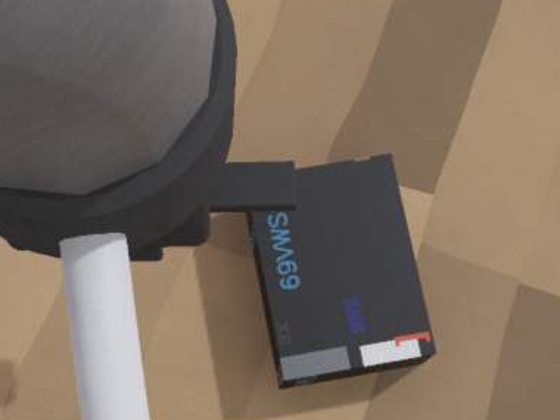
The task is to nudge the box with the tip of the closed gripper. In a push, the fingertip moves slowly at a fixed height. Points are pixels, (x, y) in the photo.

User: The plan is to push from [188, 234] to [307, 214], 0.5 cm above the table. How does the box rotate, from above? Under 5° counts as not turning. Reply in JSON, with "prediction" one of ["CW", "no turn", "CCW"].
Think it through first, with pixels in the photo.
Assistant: In the photo, it goes mostly right.
The center of mass is at [334, 272]. Projected to the push's height, it's at [331, 278].
The push's line passes above the center of mass.
Pushing right, above the center of mass, turns it clockwise.
Answer: {"prediction": "CW"}
